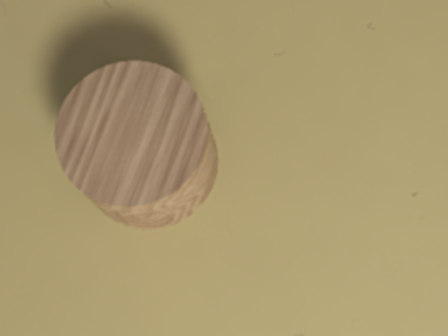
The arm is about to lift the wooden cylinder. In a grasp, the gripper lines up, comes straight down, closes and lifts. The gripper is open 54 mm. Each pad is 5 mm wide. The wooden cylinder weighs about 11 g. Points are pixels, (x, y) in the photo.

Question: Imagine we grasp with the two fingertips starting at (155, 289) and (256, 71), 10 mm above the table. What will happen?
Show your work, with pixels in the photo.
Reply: Way in: clear.
The fingers overlap it by 12 mm from their tips.
They meet a corner or a slope.
That's too steep for friction to hold.
Answer: It slips out as the fingers close.
